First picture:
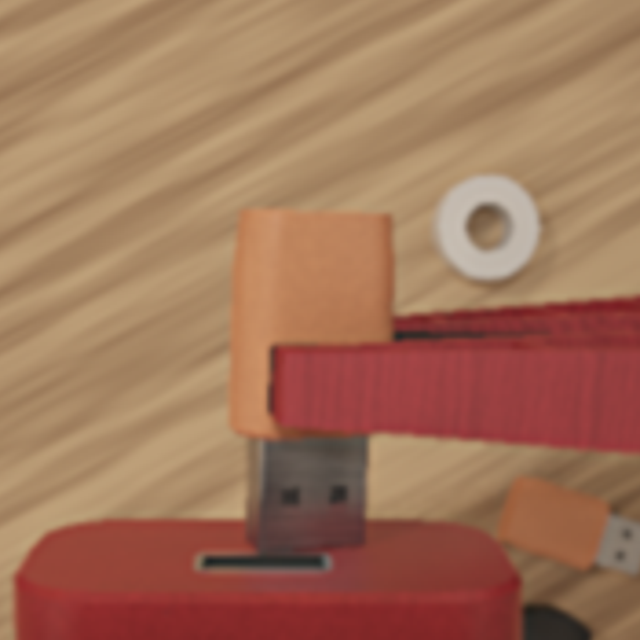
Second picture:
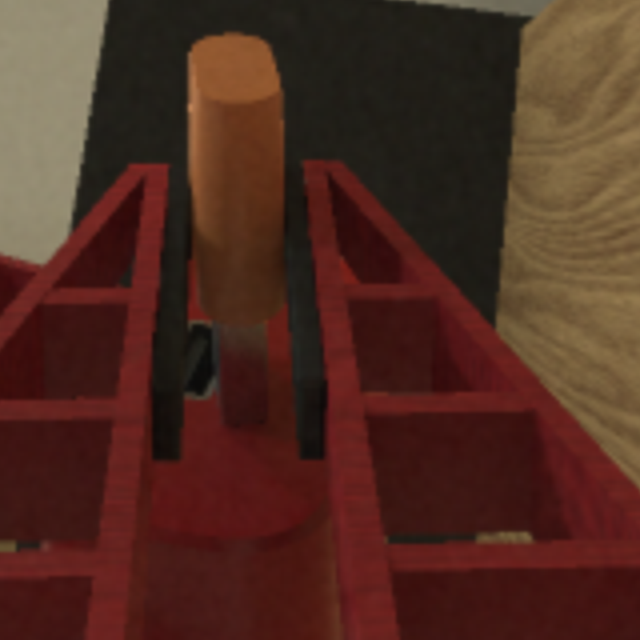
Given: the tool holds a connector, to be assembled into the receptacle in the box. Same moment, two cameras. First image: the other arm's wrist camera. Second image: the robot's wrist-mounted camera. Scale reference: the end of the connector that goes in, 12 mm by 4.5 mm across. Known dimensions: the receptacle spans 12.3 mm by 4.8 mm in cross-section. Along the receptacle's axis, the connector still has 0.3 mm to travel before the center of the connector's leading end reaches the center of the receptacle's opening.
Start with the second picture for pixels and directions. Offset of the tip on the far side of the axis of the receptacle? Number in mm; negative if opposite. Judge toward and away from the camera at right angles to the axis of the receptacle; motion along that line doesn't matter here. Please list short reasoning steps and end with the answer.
The second picture: tip at [238, 387], receptacle at [198, 358]
The first picture: tip at [304, 544], receptacle at [263, 562]
Let g be the gap along the axis, d the offset away from the second picture's camera, and s the offset to the right in the second picture
s ≈ 4.1 mm
In the second picture it looks -2.8 mm out along the axis: 0.84 g + 0.54 d - 0.01 s = -2.8
In the first picture it looks 4.4 mm across the axis (right is positive): -0.96 d - 0.26 s = 4.4
Solving: g = 0.4 mm, d = -5.7 mm
Answer: -5.7

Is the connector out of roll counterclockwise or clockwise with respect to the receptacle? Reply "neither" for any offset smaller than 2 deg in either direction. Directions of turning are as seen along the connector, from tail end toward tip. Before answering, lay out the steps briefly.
Across its tip, its midline runs from [216, 388] to [261, 385]
Matched to the receptacle, that would run from [216, 384] to [260, 390]
So it's rolled about 20° counterclockwise
Answer: counterclockwise

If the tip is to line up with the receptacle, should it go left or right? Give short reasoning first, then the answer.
Tip at [238, 387], receptacle at [198, 358]
Gap along the axis ≈ 0.3 mm
Pushed straight in, it lands at [238, 390]
Its miss has a component of 40.0 px right
Scale that way ≈ 9.82 px/mm
Offset = 40.0 / 9.82 = 4.1 mm
Answer: left

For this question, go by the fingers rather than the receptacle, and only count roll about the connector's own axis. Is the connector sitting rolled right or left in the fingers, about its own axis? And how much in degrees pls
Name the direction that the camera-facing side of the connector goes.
right, 5 deg

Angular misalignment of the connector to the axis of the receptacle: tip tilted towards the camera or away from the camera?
away
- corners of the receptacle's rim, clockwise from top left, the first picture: [203, 555], [323, 555], [325, 569], [200, 569]
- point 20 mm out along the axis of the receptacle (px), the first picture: [263, 364]
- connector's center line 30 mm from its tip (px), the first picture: [315, 255]
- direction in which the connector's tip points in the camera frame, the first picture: [-0.03, 0.99, 0.14]
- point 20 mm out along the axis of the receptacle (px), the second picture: [195, 179]
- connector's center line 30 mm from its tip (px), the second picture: [235, 108]
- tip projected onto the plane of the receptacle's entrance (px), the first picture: [304, 547]

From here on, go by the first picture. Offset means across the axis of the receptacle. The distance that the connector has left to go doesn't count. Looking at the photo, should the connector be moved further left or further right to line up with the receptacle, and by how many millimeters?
Further left, 4.3 mm

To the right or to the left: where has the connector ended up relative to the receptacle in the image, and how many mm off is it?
To the right, 4.3 mm
